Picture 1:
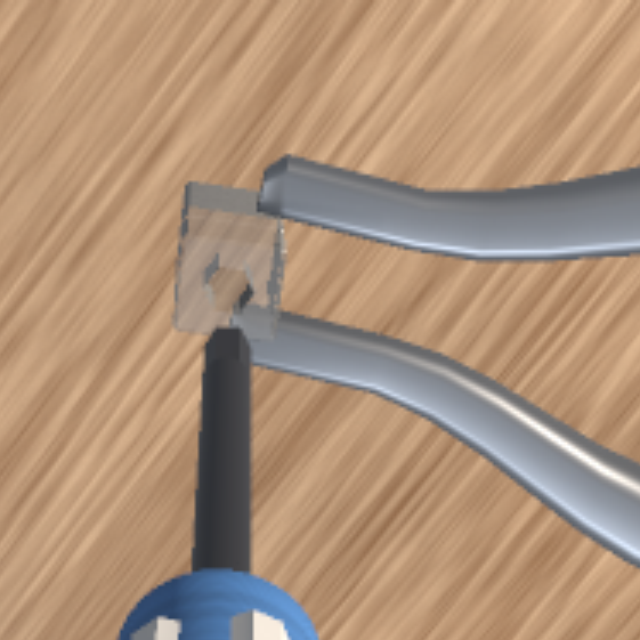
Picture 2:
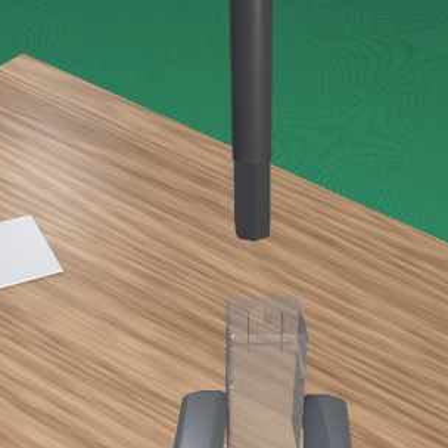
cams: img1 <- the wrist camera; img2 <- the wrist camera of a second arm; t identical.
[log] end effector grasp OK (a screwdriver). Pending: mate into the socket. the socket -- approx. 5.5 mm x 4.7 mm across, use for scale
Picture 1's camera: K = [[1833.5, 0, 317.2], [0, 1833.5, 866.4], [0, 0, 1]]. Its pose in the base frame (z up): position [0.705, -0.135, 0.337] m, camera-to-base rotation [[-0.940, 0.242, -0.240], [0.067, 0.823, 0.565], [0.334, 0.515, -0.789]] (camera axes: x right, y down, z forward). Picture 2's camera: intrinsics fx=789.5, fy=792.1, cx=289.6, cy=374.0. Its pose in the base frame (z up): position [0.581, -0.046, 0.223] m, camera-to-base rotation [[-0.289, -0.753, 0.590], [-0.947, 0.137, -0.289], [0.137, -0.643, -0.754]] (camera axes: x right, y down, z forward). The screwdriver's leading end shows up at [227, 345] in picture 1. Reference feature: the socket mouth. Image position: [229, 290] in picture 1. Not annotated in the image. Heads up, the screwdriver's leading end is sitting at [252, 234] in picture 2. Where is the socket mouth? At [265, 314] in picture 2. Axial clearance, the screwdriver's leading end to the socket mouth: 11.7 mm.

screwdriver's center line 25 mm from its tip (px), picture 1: [225, 440]
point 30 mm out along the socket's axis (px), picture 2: [273, 87]
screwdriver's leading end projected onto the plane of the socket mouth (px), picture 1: [227, 310]
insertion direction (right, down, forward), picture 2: [-0.05, 0.83, 0.55]
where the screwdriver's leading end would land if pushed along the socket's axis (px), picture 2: [250, 315]
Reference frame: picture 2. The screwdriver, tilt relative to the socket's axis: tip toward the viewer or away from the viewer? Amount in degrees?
toward, 0.6 degrees
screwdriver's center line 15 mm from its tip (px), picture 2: [251, 115]
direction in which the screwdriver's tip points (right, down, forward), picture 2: [-0.02, 0.84, 0.54]
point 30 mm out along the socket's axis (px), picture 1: [231, 387]
